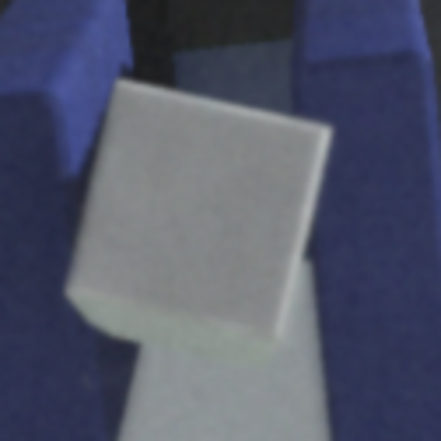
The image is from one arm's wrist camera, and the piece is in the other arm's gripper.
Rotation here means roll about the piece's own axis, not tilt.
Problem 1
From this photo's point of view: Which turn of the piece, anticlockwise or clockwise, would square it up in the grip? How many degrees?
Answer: 19° anticlockwise
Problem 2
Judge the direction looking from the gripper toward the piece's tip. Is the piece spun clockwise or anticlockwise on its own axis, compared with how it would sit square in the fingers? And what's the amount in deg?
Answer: 19° anticlockwise
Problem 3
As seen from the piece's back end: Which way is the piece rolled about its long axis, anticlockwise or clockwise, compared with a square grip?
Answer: Anticlockwise
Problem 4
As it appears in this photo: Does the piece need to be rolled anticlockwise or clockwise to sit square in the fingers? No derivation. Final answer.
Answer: Anticlockwise
